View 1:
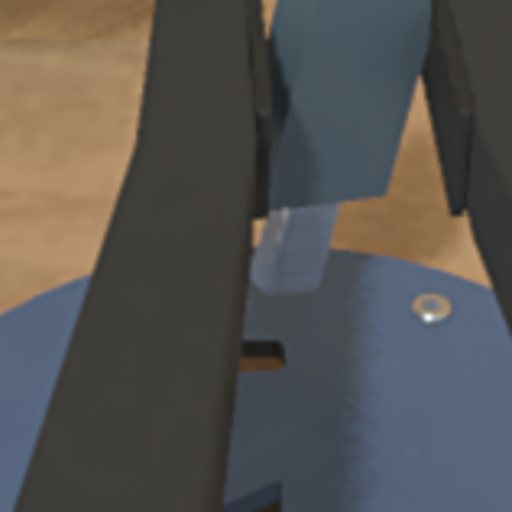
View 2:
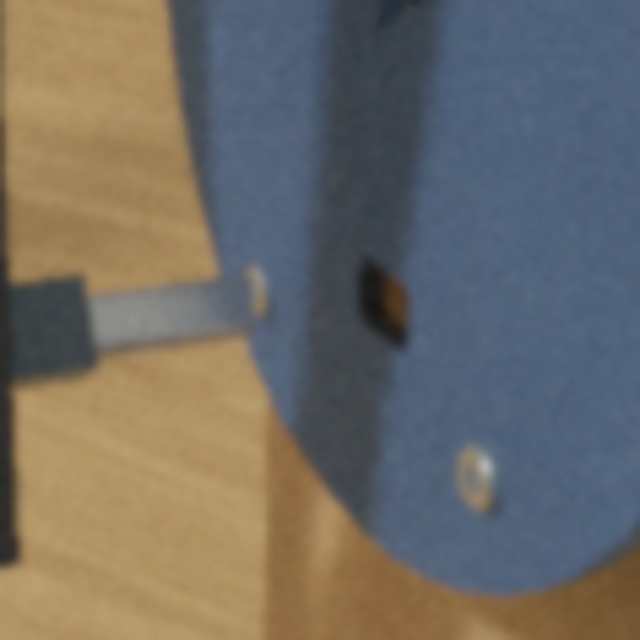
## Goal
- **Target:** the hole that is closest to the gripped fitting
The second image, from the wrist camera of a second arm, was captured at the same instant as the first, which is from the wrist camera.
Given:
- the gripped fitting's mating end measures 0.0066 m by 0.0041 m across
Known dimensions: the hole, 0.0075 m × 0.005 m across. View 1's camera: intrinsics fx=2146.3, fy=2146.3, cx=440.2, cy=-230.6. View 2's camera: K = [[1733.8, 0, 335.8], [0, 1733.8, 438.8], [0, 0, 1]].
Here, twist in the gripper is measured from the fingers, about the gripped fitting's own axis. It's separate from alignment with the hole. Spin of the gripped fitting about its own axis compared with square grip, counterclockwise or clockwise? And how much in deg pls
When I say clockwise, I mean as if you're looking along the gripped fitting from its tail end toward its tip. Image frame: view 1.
28° counterclockwise
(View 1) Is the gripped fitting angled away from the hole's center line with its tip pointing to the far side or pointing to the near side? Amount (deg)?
5° to the near side
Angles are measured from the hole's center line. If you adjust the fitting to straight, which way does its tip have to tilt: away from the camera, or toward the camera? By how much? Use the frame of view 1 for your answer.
Away from the camera, 5 degrees
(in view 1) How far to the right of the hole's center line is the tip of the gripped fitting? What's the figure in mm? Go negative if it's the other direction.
+3.2
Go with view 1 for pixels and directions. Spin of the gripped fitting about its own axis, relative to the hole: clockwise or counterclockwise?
counterclockwise
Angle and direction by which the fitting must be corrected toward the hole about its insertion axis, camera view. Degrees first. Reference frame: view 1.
28° clockwise
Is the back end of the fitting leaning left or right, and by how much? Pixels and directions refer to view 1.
Right, 11°
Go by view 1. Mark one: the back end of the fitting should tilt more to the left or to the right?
left
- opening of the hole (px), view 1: (248, 355)
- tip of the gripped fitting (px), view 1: (284, 282)
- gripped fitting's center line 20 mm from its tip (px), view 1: (331, 106)
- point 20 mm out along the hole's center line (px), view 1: (254, 189)
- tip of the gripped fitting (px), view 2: (244, 307)
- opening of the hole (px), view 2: (383, 304)
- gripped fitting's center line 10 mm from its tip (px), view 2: (97, 328)
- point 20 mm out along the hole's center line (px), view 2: (103, 348)
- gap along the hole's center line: 8.9 mm
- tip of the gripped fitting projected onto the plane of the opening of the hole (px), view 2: (361, 289)
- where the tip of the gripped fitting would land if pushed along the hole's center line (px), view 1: (280, 354)
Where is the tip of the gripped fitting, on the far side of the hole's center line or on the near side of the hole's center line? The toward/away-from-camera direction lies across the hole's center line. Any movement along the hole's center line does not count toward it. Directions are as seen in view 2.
far side
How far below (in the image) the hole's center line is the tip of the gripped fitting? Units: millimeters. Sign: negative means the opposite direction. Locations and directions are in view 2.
-1.2
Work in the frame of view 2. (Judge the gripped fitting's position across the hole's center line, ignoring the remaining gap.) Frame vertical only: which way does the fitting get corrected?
Toward the bottom
